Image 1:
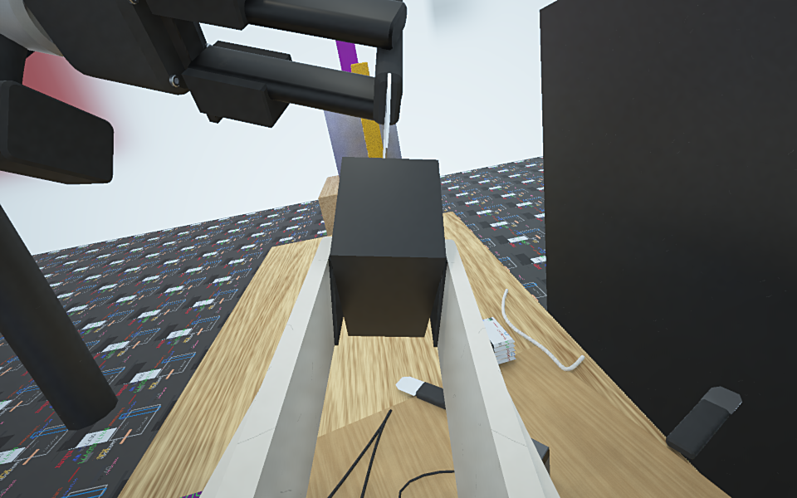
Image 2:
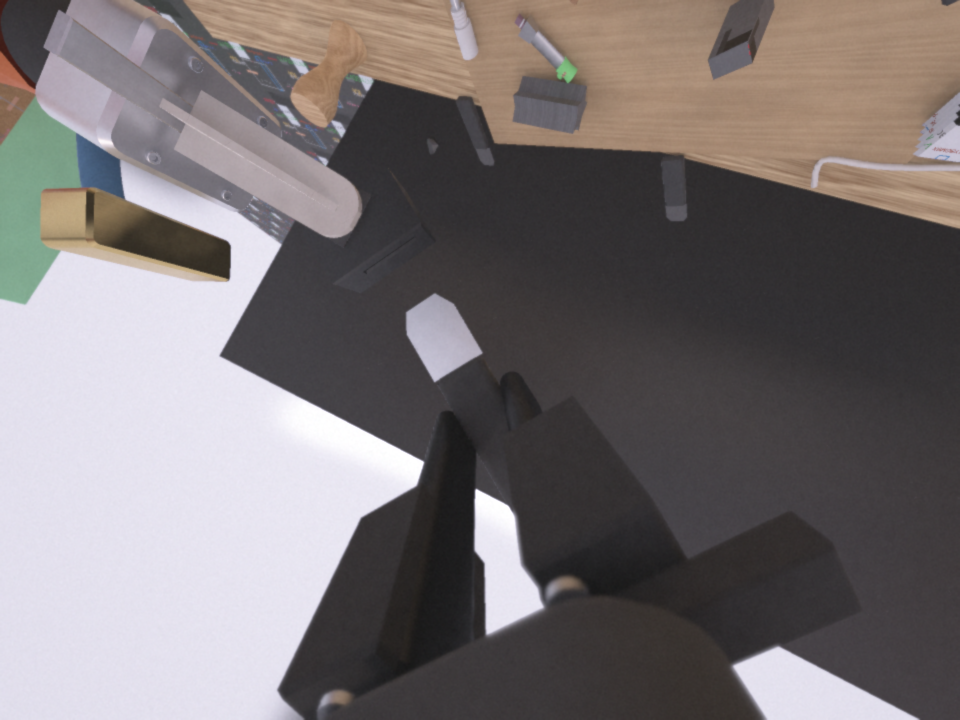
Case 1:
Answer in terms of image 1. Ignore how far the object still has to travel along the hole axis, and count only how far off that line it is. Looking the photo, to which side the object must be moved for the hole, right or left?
Left

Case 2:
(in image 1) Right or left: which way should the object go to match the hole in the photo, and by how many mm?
Left, 2.7 mm
